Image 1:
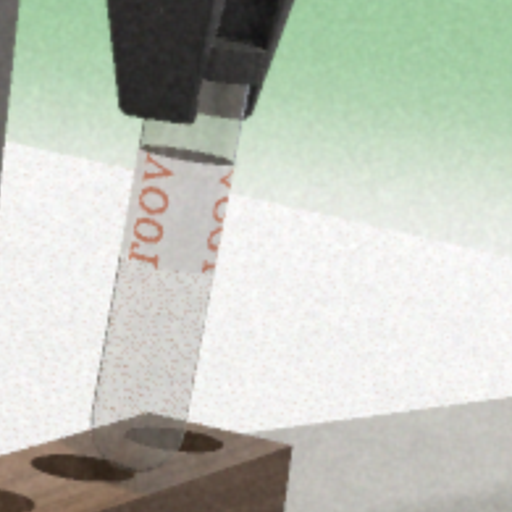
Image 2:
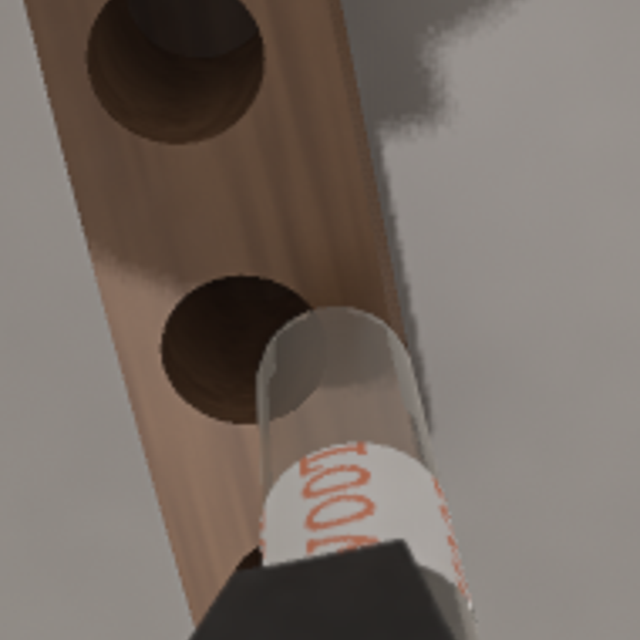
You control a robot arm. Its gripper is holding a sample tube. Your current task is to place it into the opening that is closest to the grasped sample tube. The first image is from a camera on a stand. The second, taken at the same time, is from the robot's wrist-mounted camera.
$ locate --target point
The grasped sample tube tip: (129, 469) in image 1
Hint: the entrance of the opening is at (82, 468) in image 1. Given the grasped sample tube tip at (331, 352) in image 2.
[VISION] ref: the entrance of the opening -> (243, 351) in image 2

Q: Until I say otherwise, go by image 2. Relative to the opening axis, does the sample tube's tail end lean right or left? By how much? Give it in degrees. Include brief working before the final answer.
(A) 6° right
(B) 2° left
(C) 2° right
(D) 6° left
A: Tip at (331, 352)
30 mm back along its center line: (347, 467)
If it were straight, that would be at (334, 478)
The difference has a component of 12.3 px right
At about 9.31 px/mm, that's 12.3 / 9.31 = 1.3 mm
Its tail end leans asin(1.3 / 30) = 2° that way, so its tip points left
Answer: C
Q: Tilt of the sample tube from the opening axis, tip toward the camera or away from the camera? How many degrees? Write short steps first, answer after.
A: Tip at (331, 352)
30 mm back along its center line: (347, 467)
If it were straight, that would be at (334, 478)
The difference has a component of 10.6 px toward the camera
At about 7.93 px/mm, that's 10.6 / 7.93 = 1.3 mm
Its tail end leans asin(1.3 / 30) = 2° that way, so its tip points away from the camera
Answer: Away, 2°
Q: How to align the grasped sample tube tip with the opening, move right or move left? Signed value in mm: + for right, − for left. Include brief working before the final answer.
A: Tip at (331, 352), opening at (243, 351)
Gap along the axis ≈ 2.3 mm
Pushed straight in, it lands at (331, 344)
Its miss has a component of 87.1 px right
Scale that way ≈ 7.91 px/mm
Offset = 87.1 / 7.91 = 11.0 mm
Answer: -11.0
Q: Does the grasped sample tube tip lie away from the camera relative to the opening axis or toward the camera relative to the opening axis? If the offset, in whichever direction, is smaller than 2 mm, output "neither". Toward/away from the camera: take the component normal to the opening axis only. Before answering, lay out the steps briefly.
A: Image 2: tip at (331, 352), opening at (243, 351)
Image 1: tip at (129, 469), opening at (82, 468)
Let g be the gap along the axis, d the offset away from image 2's camera, and s the offset to the right in image 2
s ≈ 11.0 mm
In image 2 it looks -0.8 mm out along the axis: 0.45 g + 0.89 d - 0.06 s = -0.8
In image 1 it looks 0.8 mm out along the axis: 0.97 g - 0.18 d - 0.16 s = 0.8
Solving: g = 2.4 mm, d = -1.4 mm
Answer: neither
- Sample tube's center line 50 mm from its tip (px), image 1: (174, 222)
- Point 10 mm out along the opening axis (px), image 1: (88, 419)
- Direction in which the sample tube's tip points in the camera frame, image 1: [-0.15, 0.97, 0.21]
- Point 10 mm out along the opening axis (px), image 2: (240, 388)
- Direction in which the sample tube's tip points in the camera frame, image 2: [-0.05, -0.32, 0.95]
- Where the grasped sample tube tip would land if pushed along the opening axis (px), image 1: (128, 480)
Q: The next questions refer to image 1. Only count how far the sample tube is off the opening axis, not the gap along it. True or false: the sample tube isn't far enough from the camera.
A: True
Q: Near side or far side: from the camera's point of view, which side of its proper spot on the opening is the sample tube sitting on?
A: Near side
